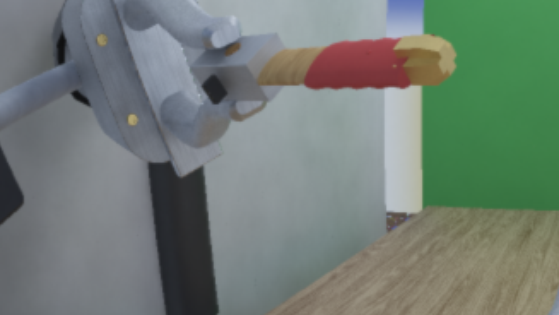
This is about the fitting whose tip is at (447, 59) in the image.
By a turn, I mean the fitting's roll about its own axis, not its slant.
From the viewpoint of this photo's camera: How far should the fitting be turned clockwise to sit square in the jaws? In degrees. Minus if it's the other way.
+15.9

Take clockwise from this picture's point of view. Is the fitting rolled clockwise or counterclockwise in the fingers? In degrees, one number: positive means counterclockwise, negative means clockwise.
+15.9
